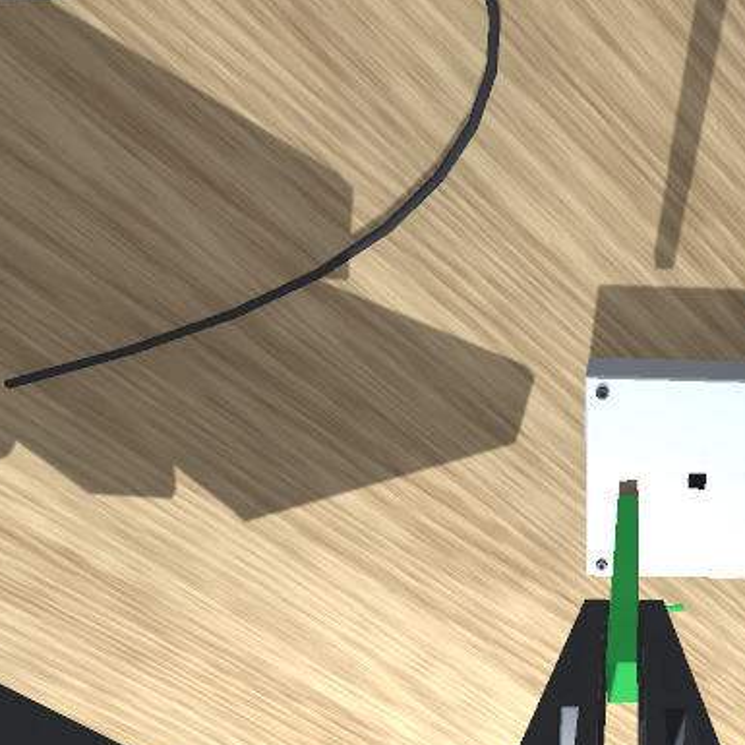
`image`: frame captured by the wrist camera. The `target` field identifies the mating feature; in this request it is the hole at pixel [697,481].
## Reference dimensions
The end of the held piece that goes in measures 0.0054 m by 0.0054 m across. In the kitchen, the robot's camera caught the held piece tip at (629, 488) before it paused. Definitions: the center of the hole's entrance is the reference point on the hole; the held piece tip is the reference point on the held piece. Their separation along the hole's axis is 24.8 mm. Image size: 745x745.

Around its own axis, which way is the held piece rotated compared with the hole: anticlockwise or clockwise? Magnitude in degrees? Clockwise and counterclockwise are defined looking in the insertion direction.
Unclear from this view: somewhere between 3° clockwise and 30° anticlockwise. I'd look again from closer, or from another side.
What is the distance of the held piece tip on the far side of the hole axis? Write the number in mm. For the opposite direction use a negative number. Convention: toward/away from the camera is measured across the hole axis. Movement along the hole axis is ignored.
-13.5
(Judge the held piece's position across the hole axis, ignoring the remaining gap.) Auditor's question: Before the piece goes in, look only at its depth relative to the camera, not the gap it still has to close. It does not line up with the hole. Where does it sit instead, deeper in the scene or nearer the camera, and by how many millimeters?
Nearer the camera, 13.5 mm
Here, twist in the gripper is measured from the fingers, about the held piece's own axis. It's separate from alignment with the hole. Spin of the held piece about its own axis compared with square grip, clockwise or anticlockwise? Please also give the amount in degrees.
Unclear from this view: somewhere between 23° clockwise and 10° anticlockwise. A closer look or another angle would help.
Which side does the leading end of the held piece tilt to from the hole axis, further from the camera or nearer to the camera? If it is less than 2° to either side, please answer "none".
further
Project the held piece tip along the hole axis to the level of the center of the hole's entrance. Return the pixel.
(629, 451)
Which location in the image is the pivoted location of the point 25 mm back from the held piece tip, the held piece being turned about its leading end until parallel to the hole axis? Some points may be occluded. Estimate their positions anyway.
(628, 534)
